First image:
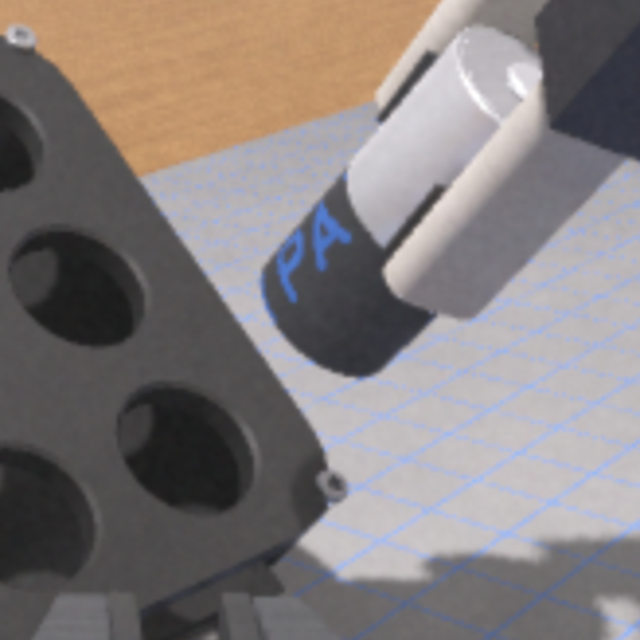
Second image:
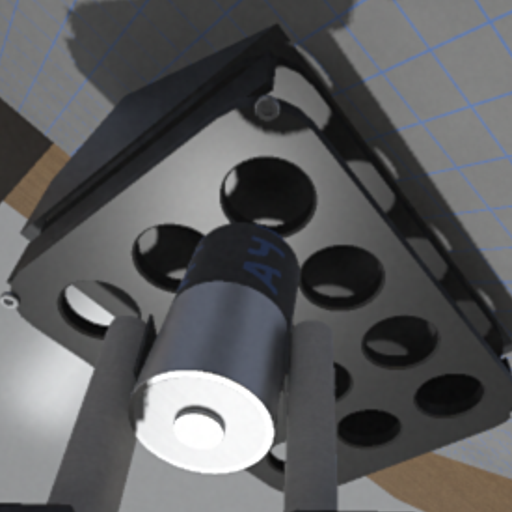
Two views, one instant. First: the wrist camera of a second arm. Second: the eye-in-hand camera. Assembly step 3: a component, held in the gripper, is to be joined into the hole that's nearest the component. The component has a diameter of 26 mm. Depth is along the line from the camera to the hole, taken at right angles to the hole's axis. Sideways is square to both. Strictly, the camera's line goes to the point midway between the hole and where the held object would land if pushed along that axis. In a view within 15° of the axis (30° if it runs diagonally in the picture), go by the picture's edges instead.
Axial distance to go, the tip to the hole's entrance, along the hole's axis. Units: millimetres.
39.9 mm

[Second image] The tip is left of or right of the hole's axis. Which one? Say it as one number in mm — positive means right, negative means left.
-3.6

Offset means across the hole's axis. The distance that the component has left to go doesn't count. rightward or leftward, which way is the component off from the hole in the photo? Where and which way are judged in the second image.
leftward

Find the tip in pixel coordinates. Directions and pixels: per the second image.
(246,269)

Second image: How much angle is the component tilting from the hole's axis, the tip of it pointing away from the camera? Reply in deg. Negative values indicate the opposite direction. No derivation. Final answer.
6

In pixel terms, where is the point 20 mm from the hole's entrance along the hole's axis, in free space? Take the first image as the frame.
(237,386)

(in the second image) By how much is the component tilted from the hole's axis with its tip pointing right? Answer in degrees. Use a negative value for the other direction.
5

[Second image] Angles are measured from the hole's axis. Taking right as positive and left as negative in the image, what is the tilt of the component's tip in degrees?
5°

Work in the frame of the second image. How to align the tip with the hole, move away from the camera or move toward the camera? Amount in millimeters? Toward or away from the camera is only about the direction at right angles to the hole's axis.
away, 5.9 mm

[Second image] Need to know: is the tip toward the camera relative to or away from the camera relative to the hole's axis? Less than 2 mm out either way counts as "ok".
toward

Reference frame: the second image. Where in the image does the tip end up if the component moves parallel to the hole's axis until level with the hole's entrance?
(258,181)

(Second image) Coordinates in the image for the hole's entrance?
(268,200)

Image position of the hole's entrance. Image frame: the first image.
(189,446)

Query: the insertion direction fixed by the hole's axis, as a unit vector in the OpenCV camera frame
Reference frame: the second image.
[0.01, -0.69, 0.73]

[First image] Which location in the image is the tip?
(325,314)

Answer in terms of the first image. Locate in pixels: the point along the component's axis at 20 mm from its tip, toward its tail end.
(400,234)

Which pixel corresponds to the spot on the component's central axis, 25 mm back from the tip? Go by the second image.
(227,335)

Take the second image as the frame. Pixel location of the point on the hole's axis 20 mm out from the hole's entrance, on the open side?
(264,241)

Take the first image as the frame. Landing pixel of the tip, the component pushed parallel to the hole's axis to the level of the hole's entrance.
(221,443)

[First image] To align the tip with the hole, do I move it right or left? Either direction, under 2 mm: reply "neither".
left

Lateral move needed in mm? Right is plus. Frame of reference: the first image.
-4.1 mm
